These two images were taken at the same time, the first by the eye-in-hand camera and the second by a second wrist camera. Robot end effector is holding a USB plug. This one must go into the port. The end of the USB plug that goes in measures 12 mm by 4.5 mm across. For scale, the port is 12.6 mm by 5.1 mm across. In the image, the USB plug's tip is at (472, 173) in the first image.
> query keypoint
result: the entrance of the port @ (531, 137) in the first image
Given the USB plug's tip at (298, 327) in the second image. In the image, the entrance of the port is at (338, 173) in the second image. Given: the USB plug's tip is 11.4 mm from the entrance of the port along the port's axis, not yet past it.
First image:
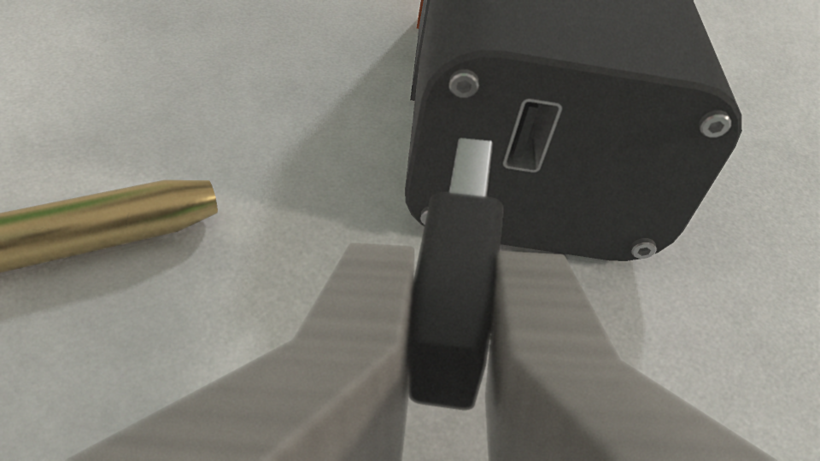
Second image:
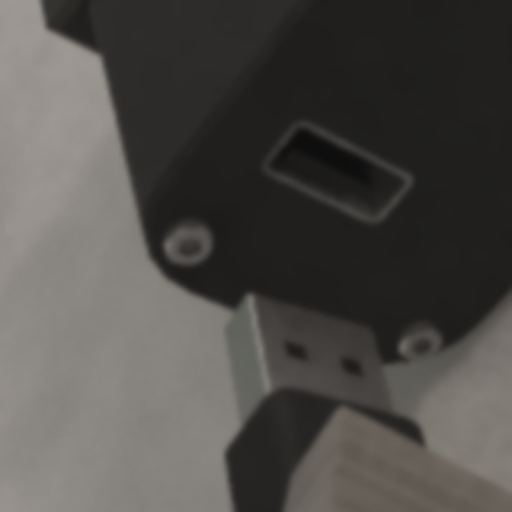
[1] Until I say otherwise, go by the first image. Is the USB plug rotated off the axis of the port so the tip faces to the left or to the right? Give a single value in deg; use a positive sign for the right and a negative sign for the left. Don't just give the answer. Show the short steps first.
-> Tip at (472, 173)
30 mm back along its center line: (447, 347)
If it were straight, that would be at (470, 354)
The difference has a component of 21.7 px to the left
At about 9.16 px/mm, that's 21.7 / 9.16 = 2.4 mm
Its tail end leans asin(2.4 / 30) = 5° that way, so its tip points to the right
Answer: 5
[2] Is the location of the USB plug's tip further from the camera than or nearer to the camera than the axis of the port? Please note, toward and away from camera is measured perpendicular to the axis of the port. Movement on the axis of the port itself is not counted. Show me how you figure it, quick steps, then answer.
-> The first image: tip at (472, 173), port at (531, 137)
The second image: tip at (298, 327), port at (338, 173)
Let g be the gap along the axis, d the offset away from the first image's camera, and s the offset to the right in the first image
s ≈ -8.6 mm
In the first image it looks 4.2 mm out along the axis: 0.62 g + 0.78 d + 0.05 s = 4.2
In the second image it looks -8.0 mm across the axis (right is positive): 0.75 d + 0.66 s = -8.0
Solving: g = 11.4 mm, d = -3.1 mm
Answer: nearer
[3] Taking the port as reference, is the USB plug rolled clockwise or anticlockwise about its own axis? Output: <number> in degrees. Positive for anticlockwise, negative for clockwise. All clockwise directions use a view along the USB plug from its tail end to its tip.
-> 8
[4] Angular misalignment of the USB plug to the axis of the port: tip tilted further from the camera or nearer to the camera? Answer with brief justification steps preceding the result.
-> Tip at (472, 173)
30 mm back along its center line: (447, 347)
If it were straight, that would be at (470, 354)
The difference has a component of 6.1 px nearer to the camera
At about 5.3 px/mm, that's 6.1 / 5.3 = 1.2 mm
Its tail end leans asin(1.2 / 30) = 2° that way, so its tip points further from the camera
Answer: further
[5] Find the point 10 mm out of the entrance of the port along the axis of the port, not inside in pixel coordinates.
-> (534, 181)
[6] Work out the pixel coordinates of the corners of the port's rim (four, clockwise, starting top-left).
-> (525, 100), (560, 106), (536, 170), (505, 165)
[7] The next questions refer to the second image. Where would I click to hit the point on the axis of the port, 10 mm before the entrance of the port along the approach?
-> (368, 243)
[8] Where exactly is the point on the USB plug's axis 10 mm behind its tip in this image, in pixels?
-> (318, 417)
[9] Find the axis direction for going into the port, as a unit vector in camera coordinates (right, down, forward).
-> [-0.31, -0.57, 0.76]
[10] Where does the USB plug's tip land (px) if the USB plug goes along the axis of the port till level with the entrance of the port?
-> (270, 244)
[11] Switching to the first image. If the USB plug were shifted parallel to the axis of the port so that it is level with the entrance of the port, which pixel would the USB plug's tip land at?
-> (473, 123)
